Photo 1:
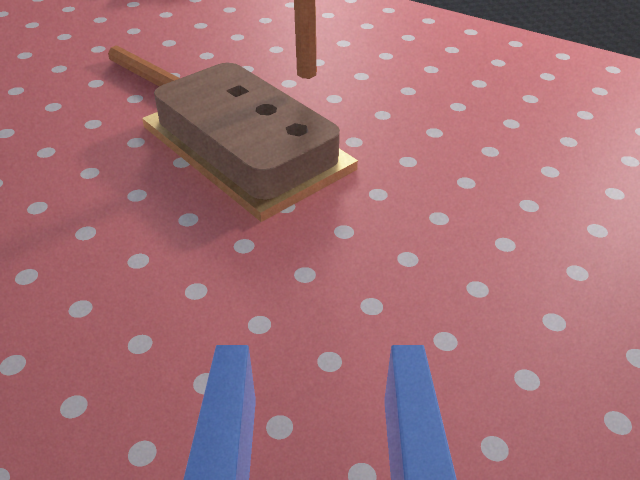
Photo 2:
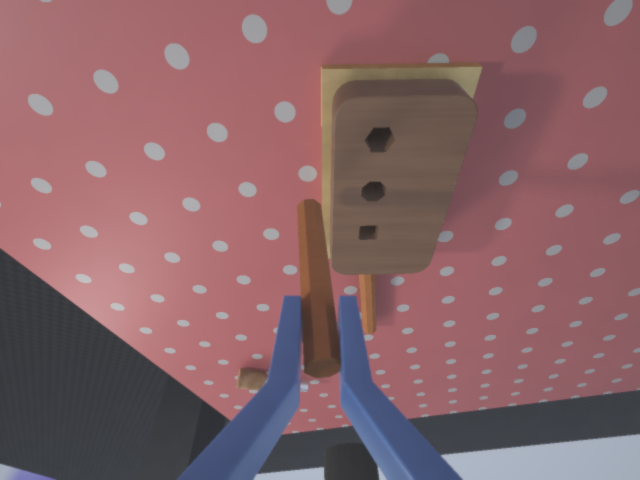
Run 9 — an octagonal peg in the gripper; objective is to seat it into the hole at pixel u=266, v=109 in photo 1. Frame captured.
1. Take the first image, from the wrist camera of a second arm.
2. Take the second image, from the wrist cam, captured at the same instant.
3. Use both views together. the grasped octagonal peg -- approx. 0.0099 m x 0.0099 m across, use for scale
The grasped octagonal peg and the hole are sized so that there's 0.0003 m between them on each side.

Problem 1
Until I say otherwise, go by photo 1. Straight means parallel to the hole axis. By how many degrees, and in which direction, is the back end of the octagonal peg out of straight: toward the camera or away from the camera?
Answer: 3°, toward the camera

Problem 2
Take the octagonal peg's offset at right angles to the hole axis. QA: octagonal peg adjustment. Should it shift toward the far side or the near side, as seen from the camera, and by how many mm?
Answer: Near side, 18.4 mm

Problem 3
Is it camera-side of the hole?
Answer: No.

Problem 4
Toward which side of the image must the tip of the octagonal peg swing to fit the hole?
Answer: Left

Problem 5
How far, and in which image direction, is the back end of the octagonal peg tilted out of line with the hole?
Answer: 2° to the left

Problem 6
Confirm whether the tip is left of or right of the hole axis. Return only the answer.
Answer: right
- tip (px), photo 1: (306, 74)
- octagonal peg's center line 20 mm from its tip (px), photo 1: (305, 38)
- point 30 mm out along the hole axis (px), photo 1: (263, 53)
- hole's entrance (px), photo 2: (373, 191)
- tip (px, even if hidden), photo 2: (309, 208)
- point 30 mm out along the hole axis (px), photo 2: (384, 238)
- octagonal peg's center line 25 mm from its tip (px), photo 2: (312, 249)
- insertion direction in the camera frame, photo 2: [-0.02, -0.68, 0.73]
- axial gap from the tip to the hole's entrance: 9.3 mm
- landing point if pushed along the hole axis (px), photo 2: (309, 195)
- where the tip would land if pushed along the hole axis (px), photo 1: (306, 90)
